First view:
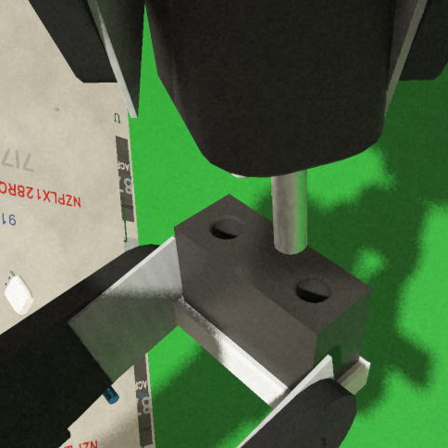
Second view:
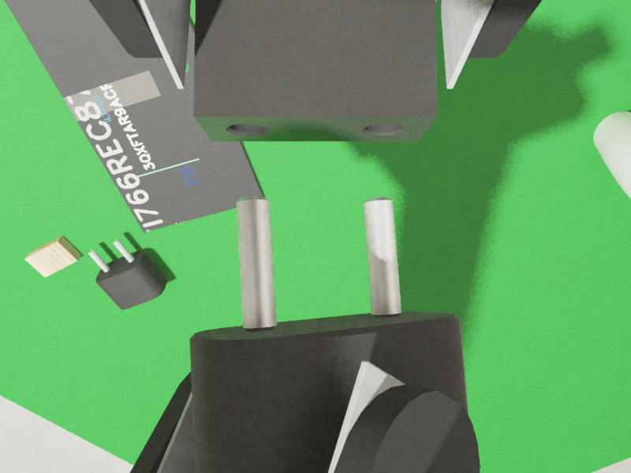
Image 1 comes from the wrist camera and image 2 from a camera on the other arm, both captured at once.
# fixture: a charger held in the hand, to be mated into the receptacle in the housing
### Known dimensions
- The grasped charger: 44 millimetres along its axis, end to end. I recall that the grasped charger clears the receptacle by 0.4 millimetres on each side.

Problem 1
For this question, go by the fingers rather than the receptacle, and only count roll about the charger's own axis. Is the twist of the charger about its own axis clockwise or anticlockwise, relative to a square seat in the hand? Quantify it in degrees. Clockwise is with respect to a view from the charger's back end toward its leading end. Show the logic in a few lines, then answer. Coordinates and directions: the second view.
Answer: Across its leading end, its midline runs from (237, 198) to (389, 199)
Square in the fingers, that would run from (251, 193) to (372, 203)
So it's rolled about 20° anticlockwise
Answer: 20 degrees anticlockwise

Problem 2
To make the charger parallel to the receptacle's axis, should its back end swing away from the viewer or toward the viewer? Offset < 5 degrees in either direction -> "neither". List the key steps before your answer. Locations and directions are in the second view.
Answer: Leading end at (318, 198)
30 mm back along its center line: (333, 420)
If it were straight, that would be at (318, 420)
The difference has a component of 0.4 px toward the viewer
At about 2.08 px/mm, that's 0.4 / 2.08 = 0.2 mm
Its back end leans asin(0.2 / 30) = 0° that way
Answer: neither

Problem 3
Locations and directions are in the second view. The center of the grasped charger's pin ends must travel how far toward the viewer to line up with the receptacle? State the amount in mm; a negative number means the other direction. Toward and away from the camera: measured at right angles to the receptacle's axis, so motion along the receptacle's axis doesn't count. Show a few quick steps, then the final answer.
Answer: The second view: leading end at (318, 198), receptacle at (315, 130)
The first view: leading end at (265, 206), receptacle at (268, 256)
Let g be the gap along the axis, d the offset away from the second view's camera, and s the offset to the right in the second view
s ≈ 0.4 mm
In the second view it looks 9.3 mm out along the axis: 0.96 g + 0.28 d = 9.3
In the first view it looks -0.4 mm across the axis (right is positive): 0.7 d - 0.72 s = -0.4
Solving: g = 9.7 mm, d = -0.2 mm
Answer: -0.2

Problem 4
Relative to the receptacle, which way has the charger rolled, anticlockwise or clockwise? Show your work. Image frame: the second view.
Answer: Across its leading end, its midline runs from (237, 198) to (389, 199)
Matched to the receptacle, that would run from (235, 204) to (402, 193)
So it's rolled about 24° clockwise
Answer: Clockwise

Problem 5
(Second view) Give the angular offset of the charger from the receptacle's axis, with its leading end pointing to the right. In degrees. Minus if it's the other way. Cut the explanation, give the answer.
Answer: -4

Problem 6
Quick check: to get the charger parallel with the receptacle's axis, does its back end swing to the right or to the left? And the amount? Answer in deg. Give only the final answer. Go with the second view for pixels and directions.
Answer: 4 degrees left
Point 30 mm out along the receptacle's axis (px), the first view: (269, 76)
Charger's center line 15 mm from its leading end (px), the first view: (260, 112)
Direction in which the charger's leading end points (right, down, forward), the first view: [0.06, 0.72, 0.69]
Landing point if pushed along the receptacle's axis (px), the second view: (318, 129)
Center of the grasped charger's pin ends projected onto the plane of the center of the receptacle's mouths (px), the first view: (265, 255)

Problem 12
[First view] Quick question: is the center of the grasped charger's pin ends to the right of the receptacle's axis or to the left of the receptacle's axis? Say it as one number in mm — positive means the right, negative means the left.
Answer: -0.4

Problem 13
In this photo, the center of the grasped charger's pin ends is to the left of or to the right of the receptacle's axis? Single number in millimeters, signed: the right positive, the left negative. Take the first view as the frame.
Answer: -0.4
